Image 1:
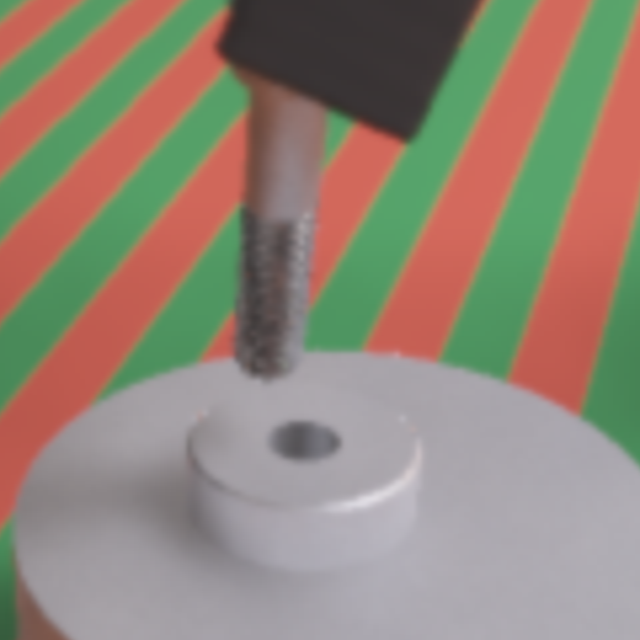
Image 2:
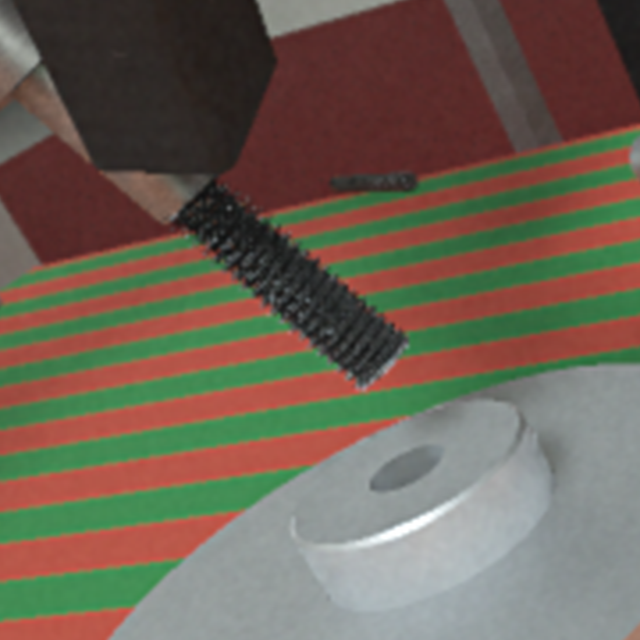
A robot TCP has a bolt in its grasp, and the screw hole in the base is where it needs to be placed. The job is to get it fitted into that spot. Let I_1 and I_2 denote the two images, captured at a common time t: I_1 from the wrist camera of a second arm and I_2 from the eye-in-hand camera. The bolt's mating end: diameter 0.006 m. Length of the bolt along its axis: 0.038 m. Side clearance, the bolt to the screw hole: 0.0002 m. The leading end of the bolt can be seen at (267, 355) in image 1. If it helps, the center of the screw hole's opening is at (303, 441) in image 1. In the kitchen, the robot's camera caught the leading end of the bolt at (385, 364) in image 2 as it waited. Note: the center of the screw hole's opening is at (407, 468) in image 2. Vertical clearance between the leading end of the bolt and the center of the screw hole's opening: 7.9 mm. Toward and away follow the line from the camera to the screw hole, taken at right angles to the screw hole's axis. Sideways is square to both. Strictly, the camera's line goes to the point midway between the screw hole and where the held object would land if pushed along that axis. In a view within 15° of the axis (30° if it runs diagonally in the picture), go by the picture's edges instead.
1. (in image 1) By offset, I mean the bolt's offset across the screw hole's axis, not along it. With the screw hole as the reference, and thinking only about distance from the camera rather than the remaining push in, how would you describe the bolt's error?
Further from the camera than the target
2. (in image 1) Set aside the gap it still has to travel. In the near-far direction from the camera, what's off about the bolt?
It's too far from the camera.
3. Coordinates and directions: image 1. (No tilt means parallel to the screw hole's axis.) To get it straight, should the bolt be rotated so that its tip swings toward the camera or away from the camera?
Toward the camera
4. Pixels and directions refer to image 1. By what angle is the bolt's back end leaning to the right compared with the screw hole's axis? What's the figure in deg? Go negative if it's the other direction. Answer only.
2.1
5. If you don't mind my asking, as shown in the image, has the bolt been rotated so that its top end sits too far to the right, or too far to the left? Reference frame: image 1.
Its top end sits 2.1° too far to the right.
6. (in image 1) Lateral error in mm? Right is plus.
-3.4 mm
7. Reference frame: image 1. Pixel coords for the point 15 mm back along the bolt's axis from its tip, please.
(277, 233)
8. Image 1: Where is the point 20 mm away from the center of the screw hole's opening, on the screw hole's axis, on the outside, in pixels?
(314, 230)
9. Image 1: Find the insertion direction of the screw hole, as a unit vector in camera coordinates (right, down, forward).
[0.00, 0.83, 0.56]
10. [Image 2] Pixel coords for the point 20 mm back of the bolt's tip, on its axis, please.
(184, 191)
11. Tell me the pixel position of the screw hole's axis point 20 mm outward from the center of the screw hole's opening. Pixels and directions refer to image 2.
(288, 255)
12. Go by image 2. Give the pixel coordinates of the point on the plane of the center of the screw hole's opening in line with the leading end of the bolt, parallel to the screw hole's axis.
(428, 443)
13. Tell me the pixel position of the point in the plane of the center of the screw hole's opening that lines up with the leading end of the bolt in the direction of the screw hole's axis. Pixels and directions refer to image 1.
(264, 434)
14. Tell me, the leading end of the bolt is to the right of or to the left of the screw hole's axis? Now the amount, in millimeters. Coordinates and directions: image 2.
2.4 mm right
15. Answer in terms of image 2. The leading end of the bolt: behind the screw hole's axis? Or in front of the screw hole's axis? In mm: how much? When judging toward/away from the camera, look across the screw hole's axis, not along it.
2.5 mm behind
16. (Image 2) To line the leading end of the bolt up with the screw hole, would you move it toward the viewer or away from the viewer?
Toward
